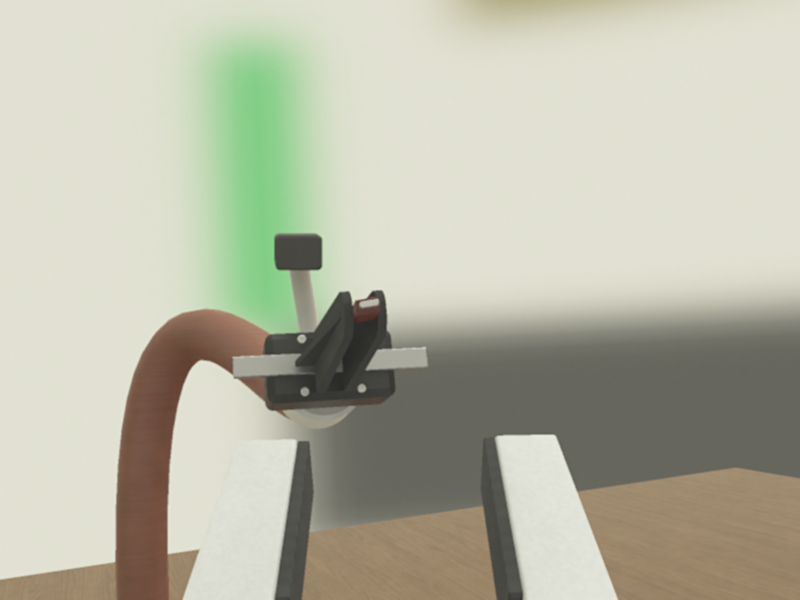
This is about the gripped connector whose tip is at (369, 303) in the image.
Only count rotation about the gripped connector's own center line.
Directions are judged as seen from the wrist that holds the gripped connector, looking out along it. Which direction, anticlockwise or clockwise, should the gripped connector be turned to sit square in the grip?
Anticlockwise

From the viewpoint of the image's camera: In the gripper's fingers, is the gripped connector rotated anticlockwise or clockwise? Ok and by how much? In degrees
Anticlockwise, 7°
